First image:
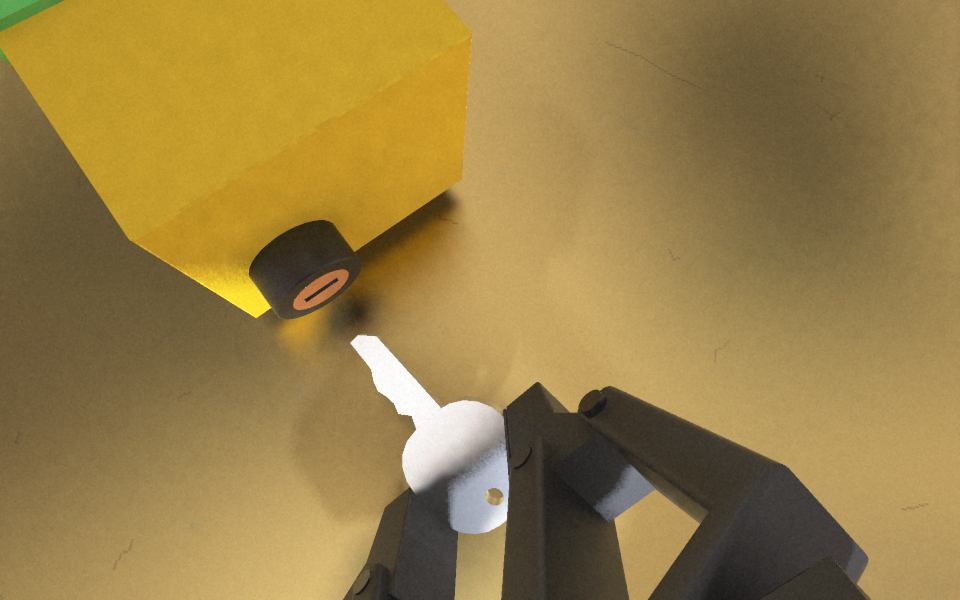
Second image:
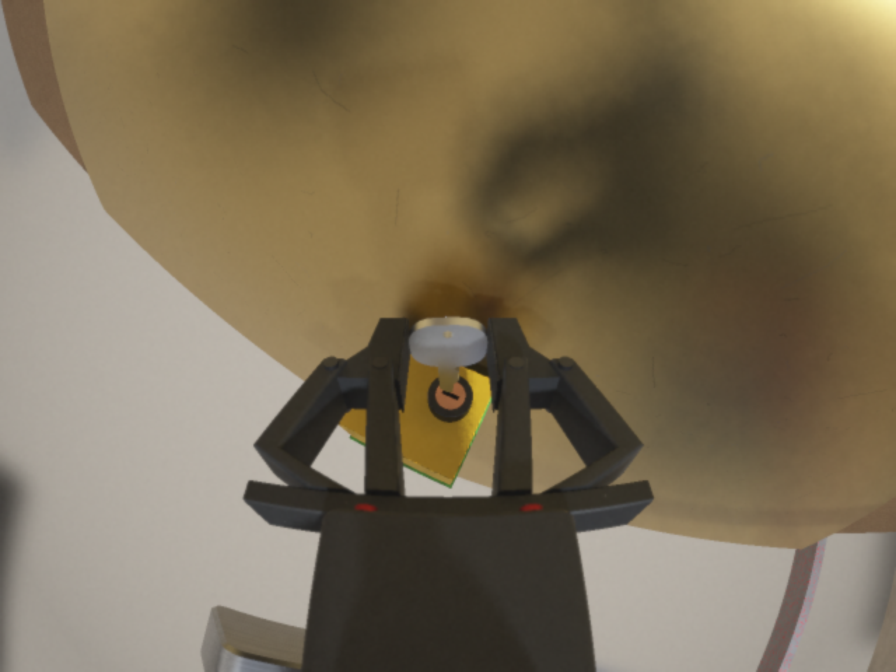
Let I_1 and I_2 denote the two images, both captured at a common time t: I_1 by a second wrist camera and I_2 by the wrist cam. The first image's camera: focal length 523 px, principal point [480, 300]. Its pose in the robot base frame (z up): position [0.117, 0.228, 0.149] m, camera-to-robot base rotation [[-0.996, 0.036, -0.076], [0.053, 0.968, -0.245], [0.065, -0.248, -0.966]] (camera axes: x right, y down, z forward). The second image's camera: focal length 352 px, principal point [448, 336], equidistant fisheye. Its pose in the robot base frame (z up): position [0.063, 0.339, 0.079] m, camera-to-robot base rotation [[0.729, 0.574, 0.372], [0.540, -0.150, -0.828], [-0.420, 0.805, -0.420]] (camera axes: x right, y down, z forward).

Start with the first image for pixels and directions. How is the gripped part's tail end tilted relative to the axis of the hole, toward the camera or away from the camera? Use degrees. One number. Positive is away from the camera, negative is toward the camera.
5
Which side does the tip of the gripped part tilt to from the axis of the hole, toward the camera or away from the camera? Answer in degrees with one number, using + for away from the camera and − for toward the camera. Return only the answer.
-5
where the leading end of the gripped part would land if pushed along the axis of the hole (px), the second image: [448, 398]
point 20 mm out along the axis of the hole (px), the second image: [452, 381]
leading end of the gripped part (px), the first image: [356, 338]
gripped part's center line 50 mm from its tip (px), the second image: [447, 324]
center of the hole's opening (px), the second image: [450, 395]
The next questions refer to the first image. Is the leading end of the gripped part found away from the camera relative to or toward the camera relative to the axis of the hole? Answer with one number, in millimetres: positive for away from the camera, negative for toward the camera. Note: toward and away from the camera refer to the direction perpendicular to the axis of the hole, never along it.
-2.1
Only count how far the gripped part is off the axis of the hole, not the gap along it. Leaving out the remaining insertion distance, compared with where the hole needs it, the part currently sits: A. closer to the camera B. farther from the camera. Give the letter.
A
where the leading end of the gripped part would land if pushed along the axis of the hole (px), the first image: [319, 287]
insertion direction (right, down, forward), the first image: [-0.61, -0.77, 0.16]
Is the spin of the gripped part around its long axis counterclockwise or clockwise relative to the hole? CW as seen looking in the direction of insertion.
counterclockwise
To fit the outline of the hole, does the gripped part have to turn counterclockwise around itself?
no
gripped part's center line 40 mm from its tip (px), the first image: [476, 472]
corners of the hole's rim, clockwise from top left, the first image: [303, 299], [336, 277], [338, 280], [306, 302]
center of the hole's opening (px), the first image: [321, 289]
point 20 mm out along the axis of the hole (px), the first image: [371, 358]
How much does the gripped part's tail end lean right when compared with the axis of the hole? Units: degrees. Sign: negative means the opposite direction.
6
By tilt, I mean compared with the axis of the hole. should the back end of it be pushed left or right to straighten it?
left
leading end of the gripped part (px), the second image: [449, 389]
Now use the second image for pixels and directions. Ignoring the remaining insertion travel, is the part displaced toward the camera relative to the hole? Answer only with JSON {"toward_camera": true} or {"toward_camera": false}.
{"toward_camera": true}
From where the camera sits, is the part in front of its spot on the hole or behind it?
in front
